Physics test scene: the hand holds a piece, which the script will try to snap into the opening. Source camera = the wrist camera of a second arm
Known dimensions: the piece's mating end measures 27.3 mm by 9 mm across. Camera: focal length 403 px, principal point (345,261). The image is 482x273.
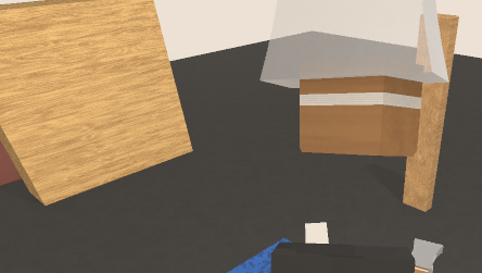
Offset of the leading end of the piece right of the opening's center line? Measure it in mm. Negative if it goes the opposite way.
0.1
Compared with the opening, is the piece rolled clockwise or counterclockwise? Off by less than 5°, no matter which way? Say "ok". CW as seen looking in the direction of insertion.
Clockwise
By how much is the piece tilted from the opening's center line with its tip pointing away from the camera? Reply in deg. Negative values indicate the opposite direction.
1
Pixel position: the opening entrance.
(343,250)
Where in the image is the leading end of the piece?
(347,153)
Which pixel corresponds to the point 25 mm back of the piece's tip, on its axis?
(352,21)
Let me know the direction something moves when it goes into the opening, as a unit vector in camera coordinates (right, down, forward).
[-0.04, 0.97, 0.26]
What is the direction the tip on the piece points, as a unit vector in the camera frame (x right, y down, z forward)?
[-0.04, 0.96, 0.27]
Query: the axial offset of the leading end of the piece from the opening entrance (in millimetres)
21.0 mm
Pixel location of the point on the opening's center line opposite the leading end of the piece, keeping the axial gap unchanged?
(347,153)
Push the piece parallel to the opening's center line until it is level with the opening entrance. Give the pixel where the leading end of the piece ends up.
(343,250)
